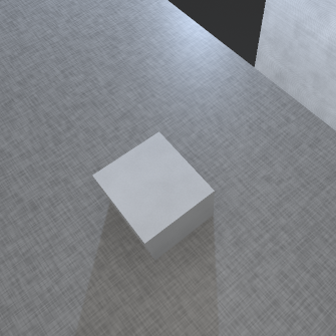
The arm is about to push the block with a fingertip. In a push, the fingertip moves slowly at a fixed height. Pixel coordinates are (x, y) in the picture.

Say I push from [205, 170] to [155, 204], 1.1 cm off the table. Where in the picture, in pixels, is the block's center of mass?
[157, 196]

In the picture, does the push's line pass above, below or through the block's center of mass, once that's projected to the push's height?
Through it

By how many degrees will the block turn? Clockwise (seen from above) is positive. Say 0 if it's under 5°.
0
